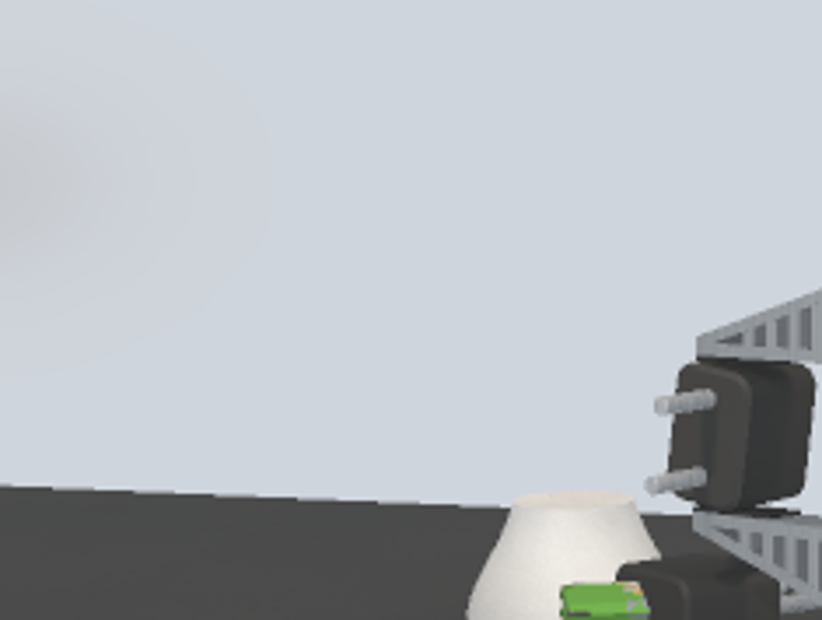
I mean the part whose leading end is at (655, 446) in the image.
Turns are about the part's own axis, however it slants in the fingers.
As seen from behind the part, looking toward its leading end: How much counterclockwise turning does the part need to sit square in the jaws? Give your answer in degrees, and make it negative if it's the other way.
-9
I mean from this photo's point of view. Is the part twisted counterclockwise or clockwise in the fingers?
Clockwise
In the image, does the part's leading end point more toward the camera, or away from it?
Toward
